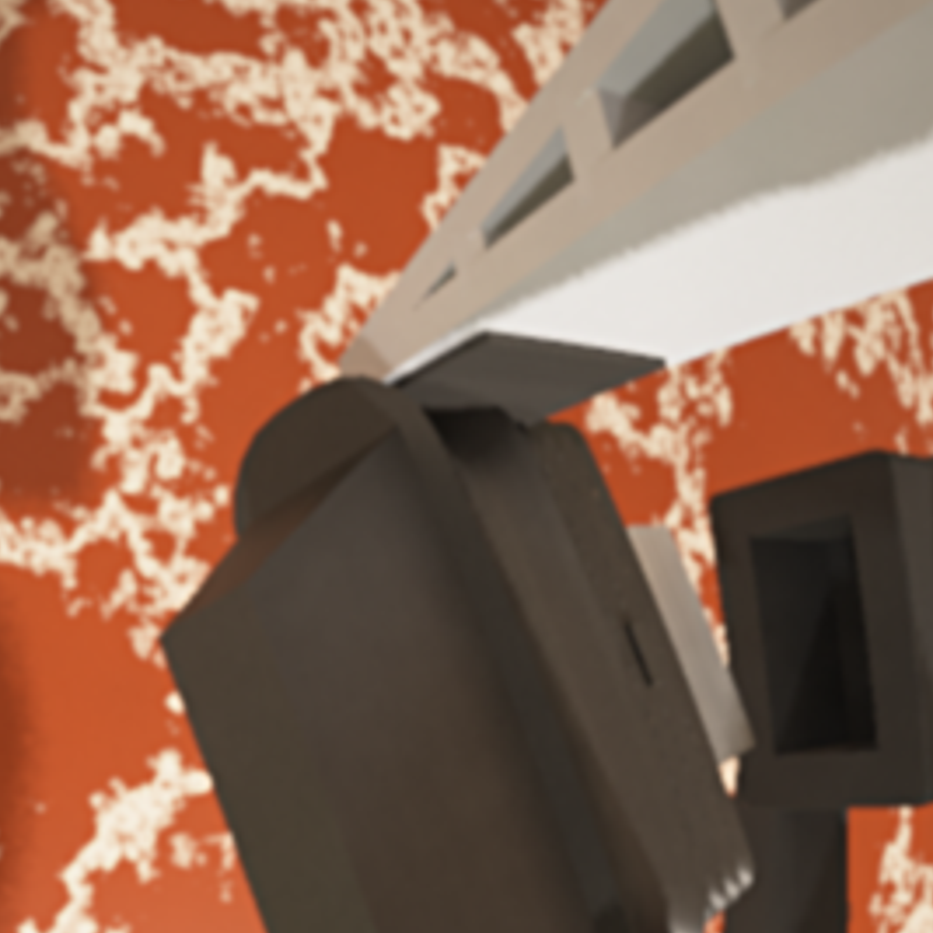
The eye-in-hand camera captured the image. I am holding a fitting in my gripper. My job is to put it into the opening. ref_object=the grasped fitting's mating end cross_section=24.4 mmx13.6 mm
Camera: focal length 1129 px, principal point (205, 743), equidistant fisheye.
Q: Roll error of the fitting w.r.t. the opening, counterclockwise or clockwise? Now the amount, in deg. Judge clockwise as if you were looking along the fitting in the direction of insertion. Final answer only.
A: Counterclockwise, 13°
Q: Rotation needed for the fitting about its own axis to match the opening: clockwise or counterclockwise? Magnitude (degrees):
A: Clockwise, 13°
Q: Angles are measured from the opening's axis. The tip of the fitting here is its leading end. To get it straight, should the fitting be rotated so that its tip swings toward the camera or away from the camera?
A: Toward the camera
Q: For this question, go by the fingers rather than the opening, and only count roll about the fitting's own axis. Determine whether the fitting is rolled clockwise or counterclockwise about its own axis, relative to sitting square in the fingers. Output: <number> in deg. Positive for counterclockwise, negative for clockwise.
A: 14
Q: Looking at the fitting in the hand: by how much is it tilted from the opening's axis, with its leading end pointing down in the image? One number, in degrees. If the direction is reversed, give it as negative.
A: -5
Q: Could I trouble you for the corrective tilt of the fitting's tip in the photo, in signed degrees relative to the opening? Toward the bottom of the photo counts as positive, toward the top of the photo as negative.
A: +5°
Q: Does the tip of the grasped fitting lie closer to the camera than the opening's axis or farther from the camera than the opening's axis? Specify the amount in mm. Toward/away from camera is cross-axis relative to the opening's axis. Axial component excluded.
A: Farther, 7 mm
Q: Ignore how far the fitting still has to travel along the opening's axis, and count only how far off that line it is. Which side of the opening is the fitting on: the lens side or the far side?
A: the far side
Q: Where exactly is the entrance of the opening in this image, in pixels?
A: (813, 638)
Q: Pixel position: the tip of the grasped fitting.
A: (662, 655)
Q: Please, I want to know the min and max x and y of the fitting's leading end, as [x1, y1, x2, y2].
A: [574, 531, 753, 774]
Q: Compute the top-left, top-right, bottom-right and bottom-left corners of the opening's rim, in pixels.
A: (748, 537), (850, 512), (878, 751), (773, 756)
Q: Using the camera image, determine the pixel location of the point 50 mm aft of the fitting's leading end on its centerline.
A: (399, 740)
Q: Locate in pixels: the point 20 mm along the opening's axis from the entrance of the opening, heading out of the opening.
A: (702, 645)
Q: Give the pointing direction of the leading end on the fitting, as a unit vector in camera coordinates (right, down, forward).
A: [0.70, -0.18, 0.69]
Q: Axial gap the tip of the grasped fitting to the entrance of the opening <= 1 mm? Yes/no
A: No
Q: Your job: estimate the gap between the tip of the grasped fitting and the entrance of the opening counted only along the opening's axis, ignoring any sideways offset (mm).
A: 19 mm
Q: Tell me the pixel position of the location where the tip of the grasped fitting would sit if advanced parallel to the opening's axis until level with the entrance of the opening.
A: (770, 647)
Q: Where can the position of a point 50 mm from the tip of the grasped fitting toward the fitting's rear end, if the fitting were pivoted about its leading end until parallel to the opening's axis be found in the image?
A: (242, 686)
